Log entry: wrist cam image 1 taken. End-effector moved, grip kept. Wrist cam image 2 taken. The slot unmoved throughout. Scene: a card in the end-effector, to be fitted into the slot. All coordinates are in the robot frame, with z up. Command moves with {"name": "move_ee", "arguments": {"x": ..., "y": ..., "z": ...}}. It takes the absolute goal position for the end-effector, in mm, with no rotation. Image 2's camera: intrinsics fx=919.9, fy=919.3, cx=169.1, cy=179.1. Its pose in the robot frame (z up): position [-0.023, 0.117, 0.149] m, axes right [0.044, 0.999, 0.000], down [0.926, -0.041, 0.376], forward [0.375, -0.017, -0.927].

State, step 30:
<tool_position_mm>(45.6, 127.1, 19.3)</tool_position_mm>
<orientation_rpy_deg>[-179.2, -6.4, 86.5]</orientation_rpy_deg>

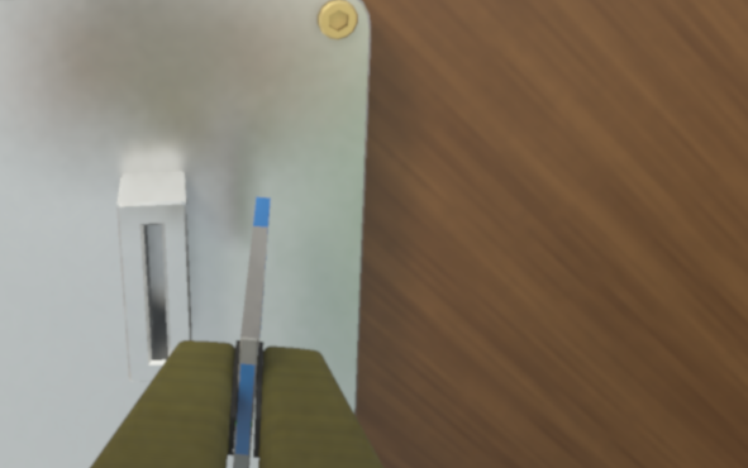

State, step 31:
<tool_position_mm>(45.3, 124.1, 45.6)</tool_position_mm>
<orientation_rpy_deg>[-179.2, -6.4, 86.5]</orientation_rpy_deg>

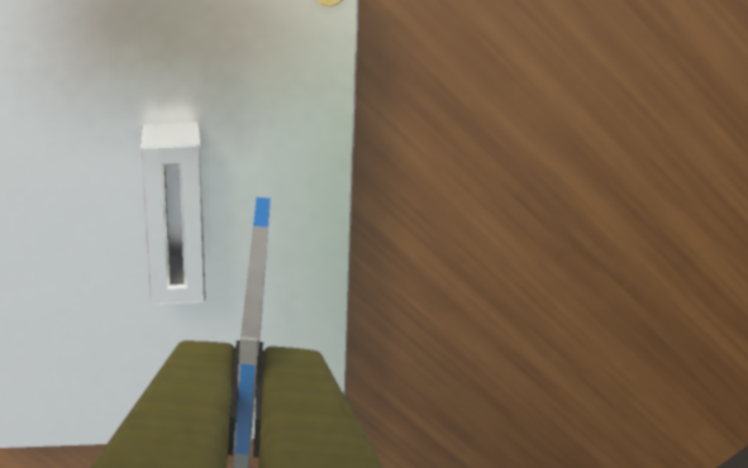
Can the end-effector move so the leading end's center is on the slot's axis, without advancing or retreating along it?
{"name": "move_ee", "arguments": {"x": 52.8, "y": 110.9, "z": 45.6}}
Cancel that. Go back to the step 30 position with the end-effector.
{"name": "move_ee", "arguments": {"x": 45.6, "y": 127.1, "z": 19.3}}
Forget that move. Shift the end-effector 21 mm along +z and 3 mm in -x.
{"name": "move_ee", "arguments": {"x": 42.3, "y": 124.1, "z": 66.6}}
